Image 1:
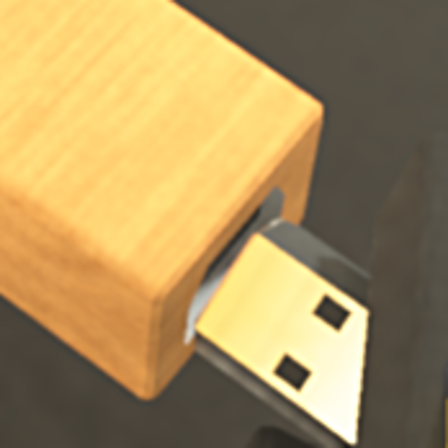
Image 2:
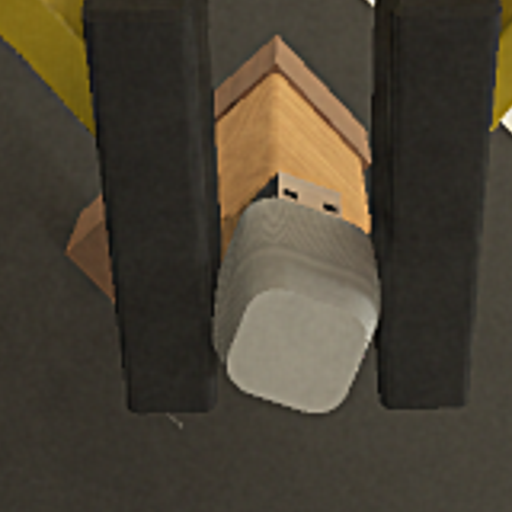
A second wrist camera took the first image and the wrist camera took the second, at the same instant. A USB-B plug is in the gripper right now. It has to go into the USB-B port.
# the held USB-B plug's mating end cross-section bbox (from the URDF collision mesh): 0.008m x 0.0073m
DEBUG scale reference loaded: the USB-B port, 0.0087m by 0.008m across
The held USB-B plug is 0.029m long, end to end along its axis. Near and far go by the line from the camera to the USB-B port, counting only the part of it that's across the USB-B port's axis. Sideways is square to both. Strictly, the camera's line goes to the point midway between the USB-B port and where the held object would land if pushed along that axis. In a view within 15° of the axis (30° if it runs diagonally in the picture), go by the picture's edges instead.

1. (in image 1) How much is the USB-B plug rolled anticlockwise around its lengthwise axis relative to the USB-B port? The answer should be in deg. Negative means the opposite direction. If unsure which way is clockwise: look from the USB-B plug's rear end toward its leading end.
27
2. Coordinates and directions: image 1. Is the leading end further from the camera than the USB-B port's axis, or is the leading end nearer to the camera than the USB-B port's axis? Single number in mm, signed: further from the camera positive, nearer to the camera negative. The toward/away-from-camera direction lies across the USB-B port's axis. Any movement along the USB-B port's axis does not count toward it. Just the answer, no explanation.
-7.3
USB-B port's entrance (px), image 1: (237, 256)
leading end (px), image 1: (238, 281)
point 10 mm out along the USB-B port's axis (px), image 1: (382, 360)
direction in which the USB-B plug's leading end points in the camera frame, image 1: [-0.82, -0.51, 0.25]
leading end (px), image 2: (294, 218)
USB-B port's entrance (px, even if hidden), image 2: (270, 285)
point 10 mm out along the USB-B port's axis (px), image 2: (269, 327)
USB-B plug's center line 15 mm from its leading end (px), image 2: (295, 279)
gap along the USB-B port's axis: 2.4 mm
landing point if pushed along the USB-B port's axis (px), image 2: (294, 210)
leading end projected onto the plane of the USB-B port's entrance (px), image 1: (202, 255)
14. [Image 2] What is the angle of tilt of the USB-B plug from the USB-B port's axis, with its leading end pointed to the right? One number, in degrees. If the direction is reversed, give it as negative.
0
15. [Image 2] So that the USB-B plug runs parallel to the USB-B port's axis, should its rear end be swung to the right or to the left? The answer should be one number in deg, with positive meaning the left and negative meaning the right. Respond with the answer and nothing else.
0
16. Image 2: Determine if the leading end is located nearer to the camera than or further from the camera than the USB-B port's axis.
nearer
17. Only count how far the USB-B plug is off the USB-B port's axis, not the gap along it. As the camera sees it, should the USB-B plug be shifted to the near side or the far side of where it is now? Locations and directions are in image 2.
the far side
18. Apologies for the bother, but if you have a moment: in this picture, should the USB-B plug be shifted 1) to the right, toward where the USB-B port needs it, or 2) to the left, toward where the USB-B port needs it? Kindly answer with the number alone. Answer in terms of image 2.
2
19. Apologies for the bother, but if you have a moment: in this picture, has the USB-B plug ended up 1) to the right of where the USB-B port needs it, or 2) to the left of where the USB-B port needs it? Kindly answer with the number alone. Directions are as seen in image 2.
1
